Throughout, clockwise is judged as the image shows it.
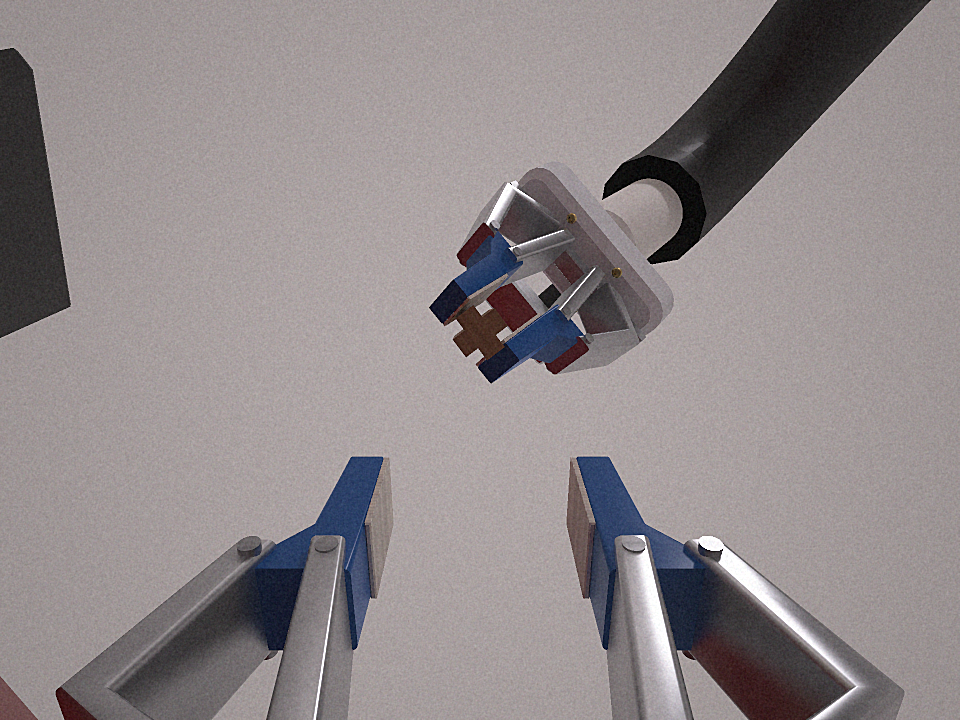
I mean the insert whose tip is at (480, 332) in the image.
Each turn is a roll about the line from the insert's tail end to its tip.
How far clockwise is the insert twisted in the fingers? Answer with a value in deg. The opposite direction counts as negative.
2
